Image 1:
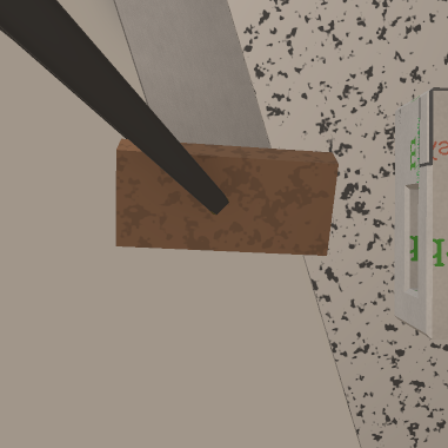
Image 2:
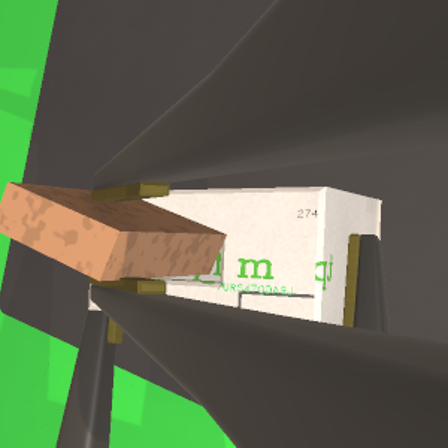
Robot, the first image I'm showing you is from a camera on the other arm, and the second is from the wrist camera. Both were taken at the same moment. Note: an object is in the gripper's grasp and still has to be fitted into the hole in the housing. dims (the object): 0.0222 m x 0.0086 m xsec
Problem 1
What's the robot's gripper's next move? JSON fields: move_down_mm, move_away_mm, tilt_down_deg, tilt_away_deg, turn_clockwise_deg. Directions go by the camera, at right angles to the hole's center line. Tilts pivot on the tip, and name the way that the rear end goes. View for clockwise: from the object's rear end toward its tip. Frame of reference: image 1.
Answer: {"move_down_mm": 8.0, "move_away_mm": -5.2, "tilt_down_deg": 3, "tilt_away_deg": 2, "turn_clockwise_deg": -22}
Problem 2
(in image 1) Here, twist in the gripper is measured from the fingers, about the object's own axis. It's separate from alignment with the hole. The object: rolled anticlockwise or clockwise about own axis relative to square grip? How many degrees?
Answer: 22° clockwise
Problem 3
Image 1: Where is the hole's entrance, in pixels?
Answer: (411, 239)
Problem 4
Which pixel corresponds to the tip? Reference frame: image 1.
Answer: (329, 204)
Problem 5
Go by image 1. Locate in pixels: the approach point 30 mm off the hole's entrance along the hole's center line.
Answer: (278, 239)
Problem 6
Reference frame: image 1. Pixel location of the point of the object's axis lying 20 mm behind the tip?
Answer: (243, 199)
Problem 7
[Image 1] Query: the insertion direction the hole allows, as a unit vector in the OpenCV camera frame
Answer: [0.99, 0.00, 0.10]
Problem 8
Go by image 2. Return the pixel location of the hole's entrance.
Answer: (168, 259)
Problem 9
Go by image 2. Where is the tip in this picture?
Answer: (167, 233)
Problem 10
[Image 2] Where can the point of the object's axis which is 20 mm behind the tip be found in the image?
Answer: (125, 231)
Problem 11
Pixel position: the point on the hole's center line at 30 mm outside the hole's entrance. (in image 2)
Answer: (101, 256)
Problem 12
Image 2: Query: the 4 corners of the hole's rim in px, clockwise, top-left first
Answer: (122, 237), (220, 239), (218, 282), (120, 277)
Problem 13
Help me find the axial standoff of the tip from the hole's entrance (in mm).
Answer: 18
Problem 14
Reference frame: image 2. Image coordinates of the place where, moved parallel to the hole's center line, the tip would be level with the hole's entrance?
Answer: (204, 236)
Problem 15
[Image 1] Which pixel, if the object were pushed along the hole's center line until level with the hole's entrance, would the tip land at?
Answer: (404, 204)
